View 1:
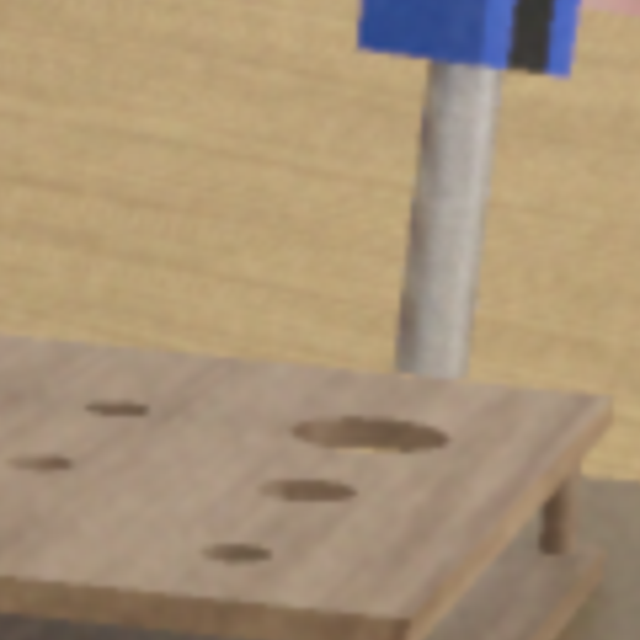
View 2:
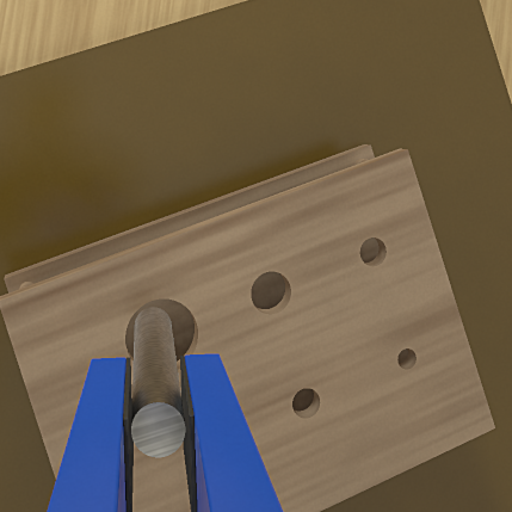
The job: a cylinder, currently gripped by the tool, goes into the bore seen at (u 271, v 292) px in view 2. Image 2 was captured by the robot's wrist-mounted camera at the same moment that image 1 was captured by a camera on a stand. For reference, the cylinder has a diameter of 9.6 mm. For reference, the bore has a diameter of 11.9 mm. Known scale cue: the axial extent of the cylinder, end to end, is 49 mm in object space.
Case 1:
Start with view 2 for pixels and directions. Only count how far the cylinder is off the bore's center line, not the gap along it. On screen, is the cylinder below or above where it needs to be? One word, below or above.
below
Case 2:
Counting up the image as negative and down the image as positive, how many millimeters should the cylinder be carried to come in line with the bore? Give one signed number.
-4 mm
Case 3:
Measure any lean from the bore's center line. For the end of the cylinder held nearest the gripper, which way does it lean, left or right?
left
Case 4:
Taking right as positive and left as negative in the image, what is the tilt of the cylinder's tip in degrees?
9°
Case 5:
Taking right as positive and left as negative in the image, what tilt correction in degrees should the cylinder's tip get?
-9°
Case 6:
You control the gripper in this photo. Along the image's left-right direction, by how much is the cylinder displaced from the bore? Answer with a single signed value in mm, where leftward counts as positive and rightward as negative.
+35 mm
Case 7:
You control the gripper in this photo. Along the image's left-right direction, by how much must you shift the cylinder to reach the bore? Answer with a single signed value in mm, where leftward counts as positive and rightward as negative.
-35 mm
